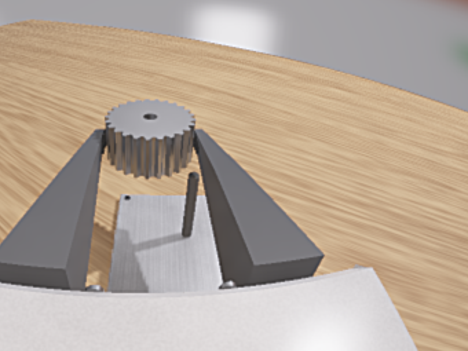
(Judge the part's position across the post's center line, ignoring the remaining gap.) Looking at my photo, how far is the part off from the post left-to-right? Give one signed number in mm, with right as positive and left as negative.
-25.1 mm
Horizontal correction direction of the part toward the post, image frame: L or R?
R
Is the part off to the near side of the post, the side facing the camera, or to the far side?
far
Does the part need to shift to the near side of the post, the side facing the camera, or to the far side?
near
